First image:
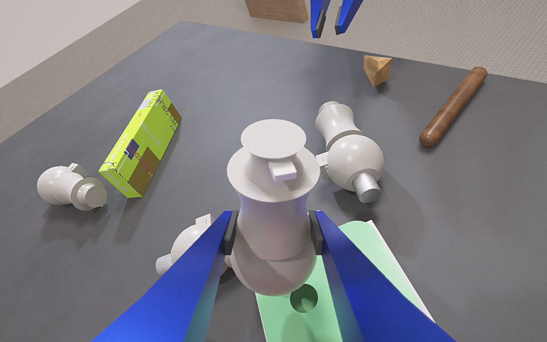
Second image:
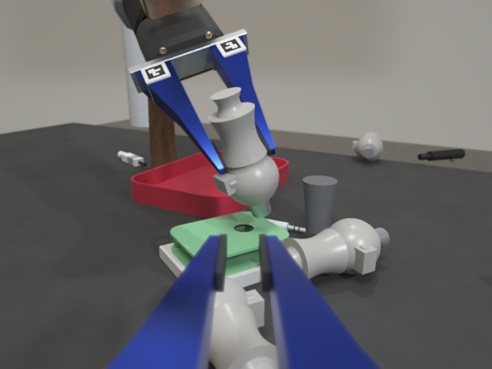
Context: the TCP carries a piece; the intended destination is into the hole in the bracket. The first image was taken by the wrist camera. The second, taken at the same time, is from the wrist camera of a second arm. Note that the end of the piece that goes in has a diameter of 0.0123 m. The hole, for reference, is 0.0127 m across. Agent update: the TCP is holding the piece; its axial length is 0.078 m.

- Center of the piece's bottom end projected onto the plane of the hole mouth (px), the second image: (261, 228)
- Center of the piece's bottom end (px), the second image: (261, 212)
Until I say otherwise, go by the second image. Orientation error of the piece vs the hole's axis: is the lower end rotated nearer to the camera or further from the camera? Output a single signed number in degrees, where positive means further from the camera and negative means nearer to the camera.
+11.0
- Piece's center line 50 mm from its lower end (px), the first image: (273, 207)
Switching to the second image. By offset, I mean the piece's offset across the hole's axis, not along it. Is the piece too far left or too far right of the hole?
right
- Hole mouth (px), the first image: (303, 297)
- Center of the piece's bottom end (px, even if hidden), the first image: (273, 283)
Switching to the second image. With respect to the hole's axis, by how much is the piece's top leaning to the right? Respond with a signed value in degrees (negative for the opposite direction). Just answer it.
-15.4
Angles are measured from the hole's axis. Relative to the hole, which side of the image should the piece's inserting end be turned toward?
Left
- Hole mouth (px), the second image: (243, 228)
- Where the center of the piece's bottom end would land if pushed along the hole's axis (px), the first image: (280, 292)
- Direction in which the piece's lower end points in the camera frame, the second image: [0.27, 0.85, 0.45]
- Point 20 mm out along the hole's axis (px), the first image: (291, 280)
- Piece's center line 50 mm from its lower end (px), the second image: (239, 140)
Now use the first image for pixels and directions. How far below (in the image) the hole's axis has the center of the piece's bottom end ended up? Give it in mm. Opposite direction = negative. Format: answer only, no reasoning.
-3.8
